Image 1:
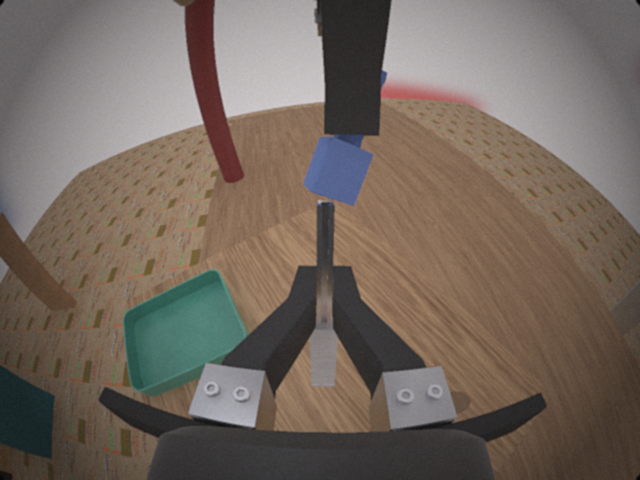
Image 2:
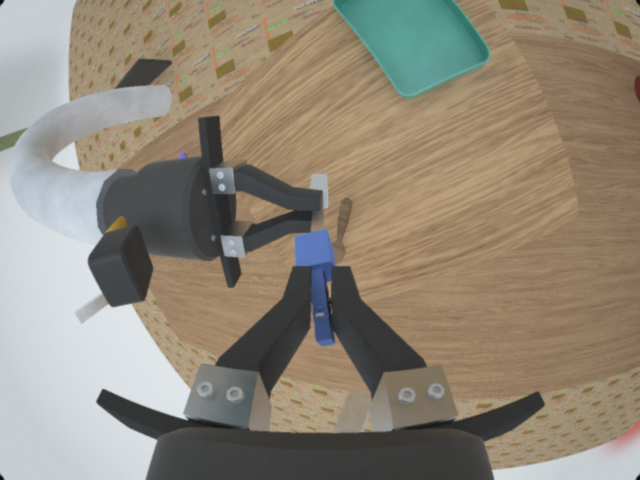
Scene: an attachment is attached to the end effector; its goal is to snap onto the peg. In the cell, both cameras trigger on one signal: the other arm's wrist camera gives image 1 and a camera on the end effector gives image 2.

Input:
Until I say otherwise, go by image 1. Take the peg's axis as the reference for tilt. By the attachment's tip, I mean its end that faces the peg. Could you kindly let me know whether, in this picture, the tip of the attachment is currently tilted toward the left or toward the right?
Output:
The tip is tilted toward the left.
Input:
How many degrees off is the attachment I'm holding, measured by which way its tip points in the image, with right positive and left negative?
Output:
-19°
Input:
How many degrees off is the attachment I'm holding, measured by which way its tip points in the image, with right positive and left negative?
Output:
-19°
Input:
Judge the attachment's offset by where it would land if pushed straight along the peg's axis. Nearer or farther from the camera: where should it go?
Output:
farther
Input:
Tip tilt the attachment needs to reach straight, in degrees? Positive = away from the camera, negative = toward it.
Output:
+7°
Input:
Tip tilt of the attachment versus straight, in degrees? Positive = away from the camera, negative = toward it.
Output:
-7°
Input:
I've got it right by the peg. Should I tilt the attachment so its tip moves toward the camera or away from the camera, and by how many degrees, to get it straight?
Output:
Tip away from the camera, 7°
